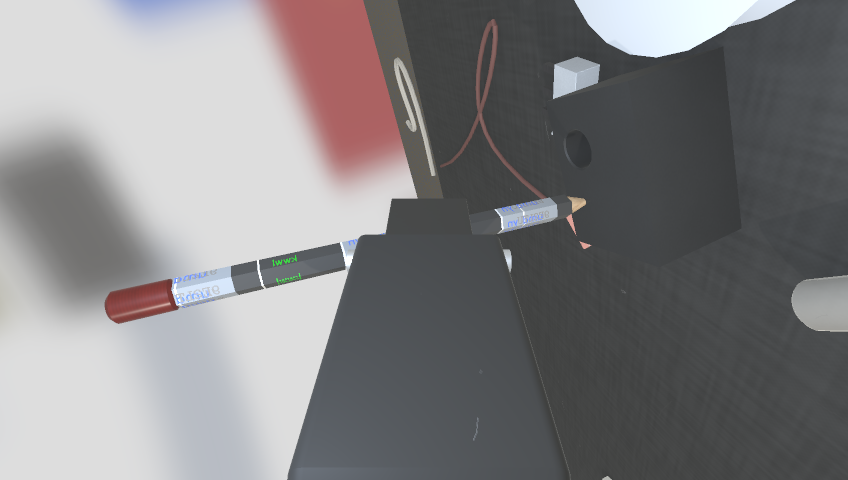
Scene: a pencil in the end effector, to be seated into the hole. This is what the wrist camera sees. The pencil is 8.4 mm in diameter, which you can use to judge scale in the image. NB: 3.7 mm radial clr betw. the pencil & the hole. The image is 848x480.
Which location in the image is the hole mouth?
(577, 149)

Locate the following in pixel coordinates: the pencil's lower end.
(589, 200)

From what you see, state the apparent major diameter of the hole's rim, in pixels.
40 px

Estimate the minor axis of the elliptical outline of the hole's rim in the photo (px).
24 px

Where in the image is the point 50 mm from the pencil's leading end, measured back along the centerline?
(463, 229)

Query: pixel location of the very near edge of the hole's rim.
(588, 143)

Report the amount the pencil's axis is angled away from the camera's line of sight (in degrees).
50°

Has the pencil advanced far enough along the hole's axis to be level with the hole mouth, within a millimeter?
no

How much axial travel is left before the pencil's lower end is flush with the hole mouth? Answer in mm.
12.2 mm

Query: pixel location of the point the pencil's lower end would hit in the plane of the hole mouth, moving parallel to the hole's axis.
(617, 188)

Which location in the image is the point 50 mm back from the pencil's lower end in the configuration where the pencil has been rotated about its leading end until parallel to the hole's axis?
(465, 252)

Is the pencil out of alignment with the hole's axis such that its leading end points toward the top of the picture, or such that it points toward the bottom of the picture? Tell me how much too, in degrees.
down, 9°

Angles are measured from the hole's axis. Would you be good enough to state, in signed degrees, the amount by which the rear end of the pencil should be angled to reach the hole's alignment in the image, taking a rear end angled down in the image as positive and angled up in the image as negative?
+9°

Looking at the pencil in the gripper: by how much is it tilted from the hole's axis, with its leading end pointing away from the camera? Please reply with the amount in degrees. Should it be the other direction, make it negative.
7

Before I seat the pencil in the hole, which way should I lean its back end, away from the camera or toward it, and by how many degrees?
Away from the camera, by 7 degrees.

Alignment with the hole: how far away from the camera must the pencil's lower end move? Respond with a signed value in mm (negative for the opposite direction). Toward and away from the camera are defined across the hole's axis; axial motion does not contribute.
14.0

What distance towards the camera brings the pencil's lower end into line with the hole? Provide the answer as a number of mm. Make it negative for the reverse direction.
-14.0
